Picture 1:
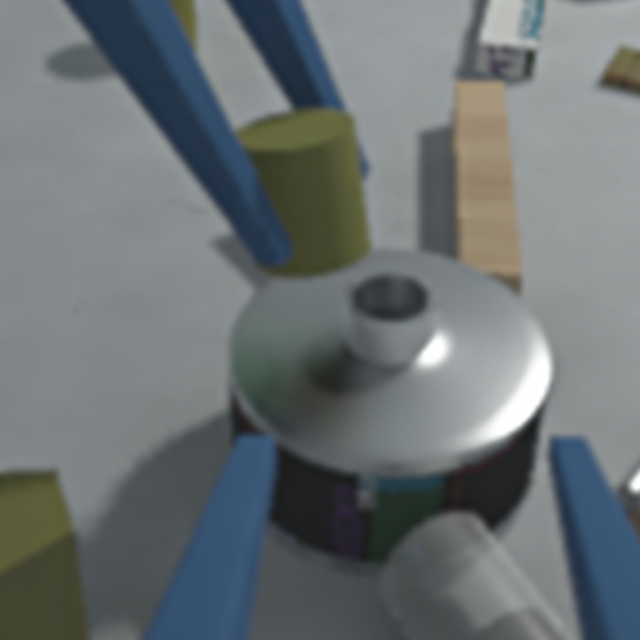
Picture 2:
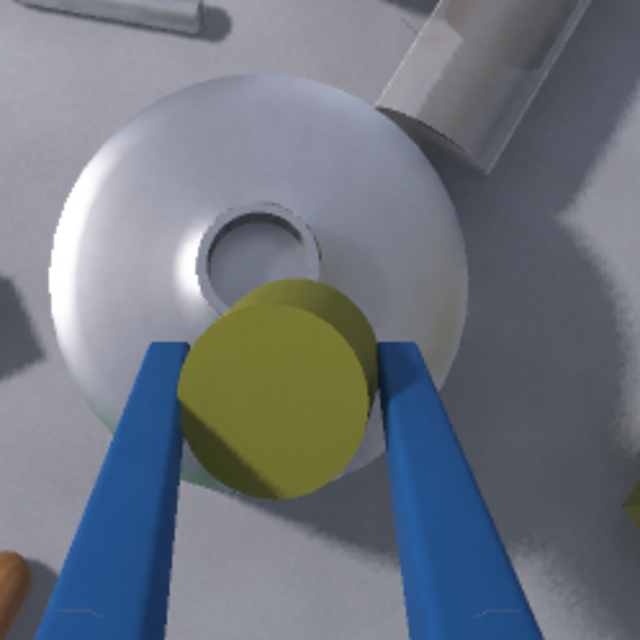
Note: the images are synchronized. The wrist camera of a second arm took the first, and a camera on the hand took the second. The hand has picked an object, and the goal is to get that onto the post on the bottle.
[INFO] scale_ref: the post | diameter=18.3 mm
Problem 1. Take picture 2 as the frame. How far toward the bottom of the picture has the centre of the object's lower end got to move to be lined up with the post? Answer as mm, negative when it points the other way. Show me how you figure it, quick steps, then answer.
Leading end at [296, 363], post at [258, 263]
Gap along the axis ≈ 8.5 mm
Pushed straight on, it lands at [295, 367]
Its miss has a component of 103.7 px toward the bottom of the picture
Scale that way ≈ 7.12 px/mm
Offset = 103.7 / 7.12 = 14.6 mm
Answer: -14.6

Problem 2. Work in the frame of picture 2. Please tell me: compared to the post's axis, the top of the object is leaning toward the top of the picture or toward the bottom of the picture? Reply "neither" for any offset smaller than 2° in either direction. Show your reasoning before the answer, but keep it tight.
Leading end at [296, 363]
20 mm back along its center line: [277, 392]
If it were straight, that would be at [299, 351]
The difference has a component of 40.6 px toward the bottom of the picture
At about 8.42 px/mm, that's 40.6 / 8.42 = 4.8 mm
Its top leans asin(4.8 / 20) = 14° that way, so its leading end points toward the top of the picture
Answer: down
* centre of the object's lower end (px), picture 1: [312, 253]
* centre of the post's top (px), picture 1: [391, 297]
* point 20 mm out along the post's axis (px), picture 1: [395, 213]
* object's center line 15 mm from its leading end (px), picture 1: [302, 181]
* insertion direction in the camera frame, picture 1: [-0.04, 0.84, 0.54]
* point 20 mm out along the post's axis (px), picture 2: [257, 242]
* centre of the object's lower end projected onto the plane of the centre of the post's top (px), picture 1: [312, 288]

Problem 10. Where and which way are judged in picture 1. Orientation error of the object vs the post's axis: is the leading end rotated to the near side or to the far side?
near side
